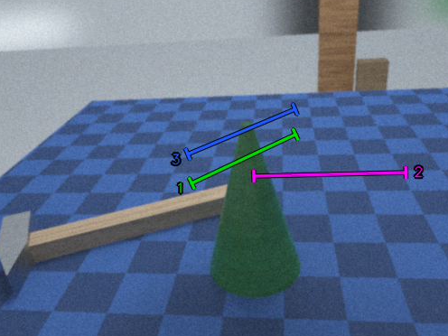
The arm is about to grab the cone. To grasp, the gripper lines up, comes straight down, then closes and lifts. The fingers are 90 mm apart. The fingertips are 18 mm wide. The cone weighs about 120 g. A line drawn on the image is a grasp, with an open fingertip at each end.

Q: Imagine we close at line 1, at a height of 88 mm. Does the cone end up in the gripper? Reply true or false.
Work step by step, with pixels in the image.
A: Open fingertips: [191, 183] and [295, 134]
Way in: clear.
The fingers overlap it by 22 mm from their tips.
Width at the pads: 18 mm
Once gripped, the pads press on it about 15° from head-on.
Weight: about 120 g
Center of mass: [252, 229], 0 mm horizontally from the middle of where it's gripped
The pads can hold that.
Answer: true
